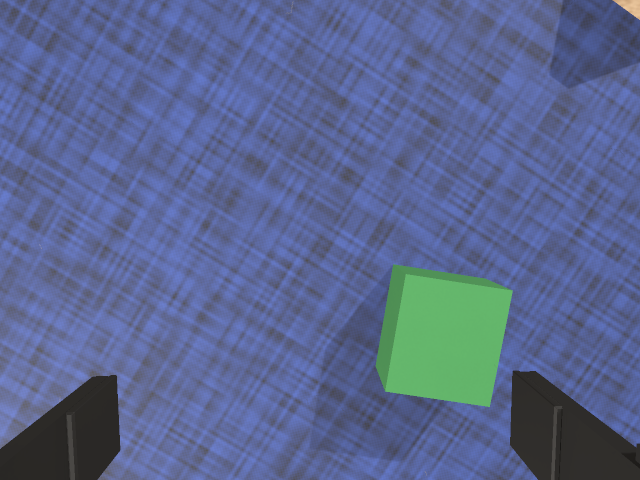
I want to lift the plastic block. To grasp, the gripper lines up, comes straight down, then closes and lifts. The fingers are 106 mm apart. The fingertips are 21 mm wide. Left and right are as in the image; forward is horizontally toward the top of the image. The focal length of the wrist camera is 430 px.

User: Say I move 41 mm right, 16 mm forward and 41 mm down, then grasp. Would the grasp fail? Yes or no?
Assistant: No

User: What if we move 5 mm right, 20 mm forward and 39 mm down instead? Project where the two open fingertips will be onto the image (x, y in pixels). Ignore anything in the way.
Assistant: [179, 304] and [475, 301]
